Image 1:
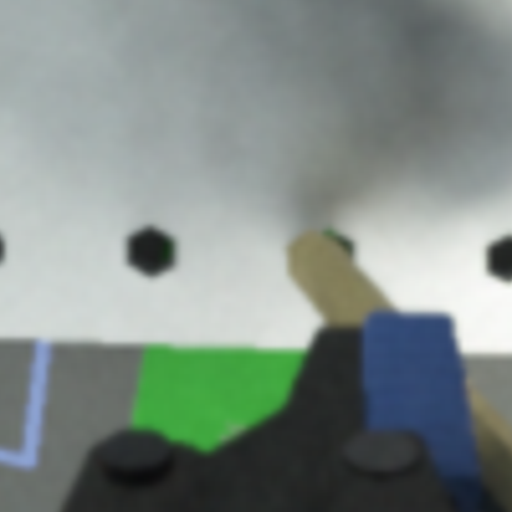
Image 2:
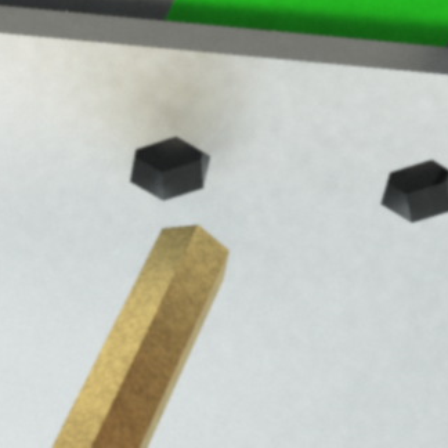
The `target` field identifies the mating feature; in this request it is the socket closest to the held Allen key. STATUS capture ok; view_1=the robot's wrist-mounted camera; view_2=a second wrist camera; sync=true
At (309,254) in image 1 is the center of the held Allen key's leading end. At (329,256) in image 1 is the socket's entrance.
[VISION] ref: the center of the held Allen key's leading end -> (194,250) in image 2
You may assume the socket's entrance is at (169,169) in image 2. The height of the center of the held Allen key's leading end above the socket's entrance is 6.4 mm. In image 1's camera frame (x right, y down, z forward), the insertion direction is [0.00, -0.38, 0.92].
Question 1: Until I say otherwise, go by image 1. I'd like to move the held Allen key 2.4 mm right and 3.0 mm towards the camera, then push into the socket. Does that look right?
No. That move goes the wrong way. Swing the held Allen key's back end 21° left and 3° away from the camera, pivoting on its tip. Shift the held Allen key 2.4 mm right and 3.0 mm away from the camera. Then guide it straight in.
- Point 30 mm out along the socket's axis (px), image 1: (323,385)
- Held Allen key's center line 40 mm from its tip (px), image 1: (457,426)
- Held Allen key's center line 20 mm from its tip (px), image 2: (113,421)
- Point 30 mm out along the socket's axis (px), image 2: (186,444)
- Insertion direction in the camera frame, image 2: [0.02, -0.61, 0.79]
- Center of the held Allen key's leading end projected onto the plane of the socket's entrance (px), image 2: (190,198)
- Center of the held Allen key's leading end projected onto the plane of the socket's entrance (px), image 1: (311,232)
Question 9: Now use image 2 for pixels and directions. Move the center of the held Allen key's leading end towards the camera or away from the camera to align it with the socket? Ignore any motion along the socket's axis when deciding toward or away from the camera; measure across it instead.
Towards
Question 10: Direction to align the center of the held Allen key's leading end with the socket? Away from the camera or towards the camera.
Towards
